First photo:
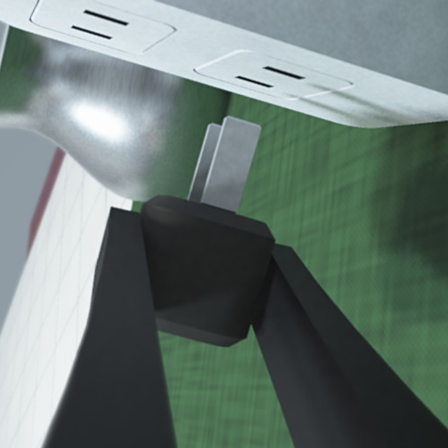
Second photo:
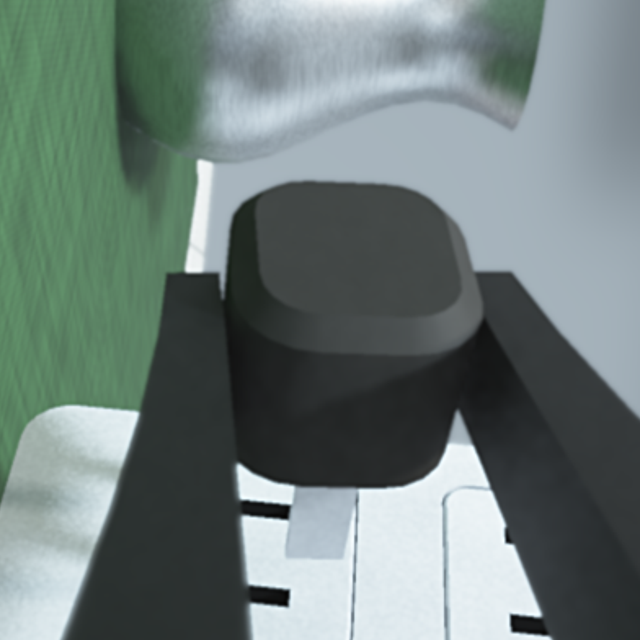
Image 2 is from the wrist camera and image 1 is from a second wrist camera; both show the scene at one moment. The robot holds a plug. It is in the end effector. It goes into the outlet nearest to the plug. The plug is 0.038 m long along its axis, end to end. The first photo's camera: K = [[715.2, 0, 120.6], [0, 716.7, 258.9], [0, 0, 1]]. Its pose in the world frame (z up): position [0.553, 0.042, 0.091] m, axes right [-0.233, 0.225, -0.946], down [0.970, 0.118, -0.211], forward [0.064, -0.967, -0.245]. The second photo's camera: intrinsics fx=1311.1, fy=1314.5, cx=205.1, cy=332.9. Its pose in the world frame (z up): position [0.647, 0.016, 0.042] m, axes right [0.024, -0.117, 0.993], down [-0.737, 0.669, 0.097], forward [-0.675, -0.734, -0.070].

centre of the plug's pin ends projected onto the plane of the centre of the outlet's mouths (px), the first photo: (247, 69)
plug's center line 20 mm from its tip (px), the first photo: (203, 231)
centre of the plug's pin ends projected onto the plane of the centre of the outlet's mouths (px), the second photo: (302, 566)
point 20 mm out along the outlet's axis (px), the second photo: (272, 435)
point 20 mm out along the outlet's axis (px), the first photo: (241, 185)
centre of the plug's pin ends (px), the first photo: (234, 124)
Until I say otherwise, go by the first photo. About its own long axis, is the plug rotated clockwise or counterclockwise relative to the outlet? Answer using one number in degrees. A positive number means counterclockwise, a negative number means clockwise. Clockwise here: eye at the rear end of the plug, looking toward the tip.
7.7
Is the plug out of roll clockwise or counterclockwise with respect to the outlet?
counterclockwise
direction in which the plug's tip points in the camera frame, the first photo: [0.27, -0.96, -0.06]
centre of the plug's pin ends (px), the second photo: (309, 510)
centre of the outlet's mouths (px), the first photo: (268, 77)
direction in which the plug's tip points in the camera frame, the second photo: [-0.06, 0.74, 0.67]
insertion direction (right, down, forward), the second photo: [-0.02, 0.74, 0.68]
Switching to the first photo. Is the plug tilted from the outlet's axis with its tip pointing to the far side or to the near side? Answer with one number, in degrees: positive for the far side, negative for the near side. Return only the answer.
0.3
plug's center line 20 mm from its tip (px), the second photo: (331, 383)
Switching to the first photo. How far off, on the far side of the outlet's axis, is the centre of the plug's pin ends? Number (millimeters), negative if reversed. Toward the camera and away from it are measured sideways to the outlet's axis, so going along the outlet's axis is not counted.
-3
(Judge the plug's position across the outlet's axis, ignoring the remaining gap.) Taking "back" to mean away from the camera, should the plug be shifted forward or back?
back
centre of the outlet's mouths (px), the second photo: (262, 551)
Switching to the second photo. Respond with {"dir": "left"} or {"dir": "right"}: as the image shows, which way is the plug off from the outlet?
{"dir": "right"}
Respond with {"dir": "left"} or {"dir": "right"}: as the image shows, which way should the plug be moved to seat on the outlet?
{"dir": "left"}
